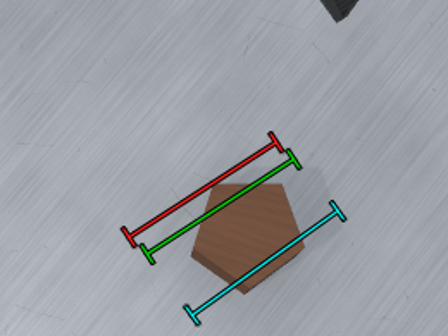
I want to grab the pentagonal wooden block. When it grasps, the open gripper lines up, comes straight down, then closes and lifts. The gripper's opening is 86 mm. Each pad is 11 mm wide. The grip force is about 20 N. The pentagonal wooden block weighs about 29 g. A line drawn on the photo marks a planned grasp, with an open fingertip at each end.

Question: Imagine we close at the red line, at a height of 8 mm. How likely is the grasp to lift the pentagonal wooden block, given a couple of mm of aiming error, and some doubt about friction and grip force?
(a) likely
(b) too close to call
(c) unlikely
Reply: c
